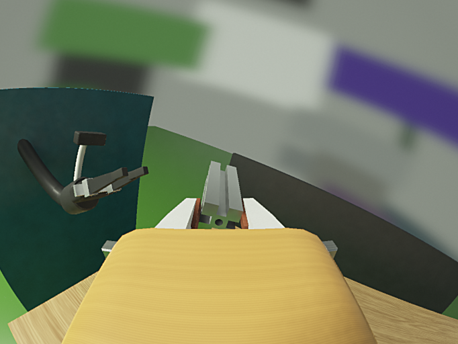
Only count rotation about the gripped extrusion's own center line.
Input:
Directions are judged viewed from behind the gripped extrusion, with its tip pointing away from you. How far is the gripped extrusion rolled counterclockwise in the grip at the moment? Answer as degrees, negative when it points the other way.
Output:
-15

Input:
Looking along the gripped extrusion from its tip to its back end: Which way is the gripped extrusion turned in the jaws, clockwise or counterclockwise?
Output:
counterclockwise
